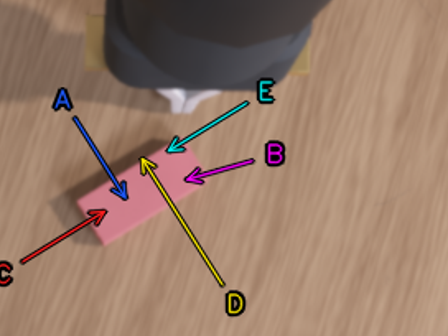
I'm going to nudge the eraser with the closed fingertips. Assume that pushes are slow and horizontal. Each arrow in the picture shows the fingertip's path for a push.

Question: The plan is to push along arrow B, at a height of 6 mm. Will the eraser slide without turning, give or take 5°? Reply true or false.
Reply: true
